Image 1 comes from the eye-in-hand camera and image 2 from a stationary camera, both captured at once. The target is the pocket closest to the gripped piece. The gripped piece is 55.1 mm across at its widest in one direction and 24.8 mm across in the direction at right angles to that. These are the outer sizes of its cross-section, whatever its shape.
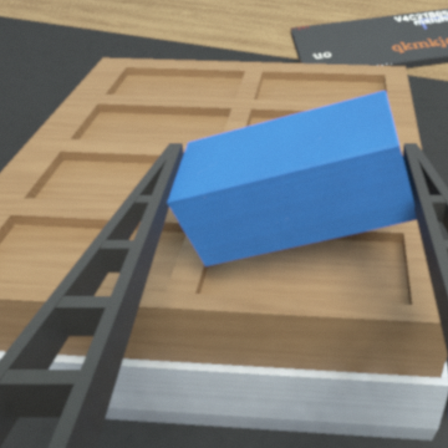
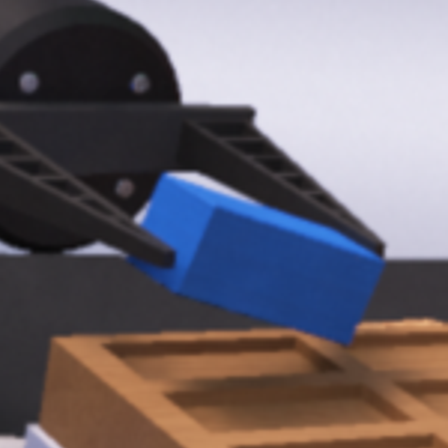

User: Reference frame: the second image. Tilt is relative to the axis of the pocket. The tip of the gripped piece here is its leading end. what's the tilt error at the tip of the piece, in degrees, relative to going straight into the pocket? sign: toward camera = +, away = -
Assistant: +9.3°
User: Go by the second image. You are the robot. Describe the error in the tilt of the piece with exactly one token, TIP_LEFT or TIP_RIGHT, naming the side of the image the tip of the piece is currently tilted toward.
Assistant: TIP_LEFT
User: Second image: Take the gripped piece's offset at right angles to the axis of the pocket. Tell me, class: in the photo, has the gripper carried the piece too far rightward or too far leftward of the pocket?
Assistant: It has carried it too far rightward.
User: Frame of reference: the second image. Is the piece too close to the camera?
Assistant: Yes.
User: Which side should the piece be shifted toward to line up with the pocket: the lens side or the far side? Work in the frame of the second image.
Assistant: the far side
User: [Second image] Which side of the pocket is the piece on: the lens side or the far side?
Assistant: the lens side
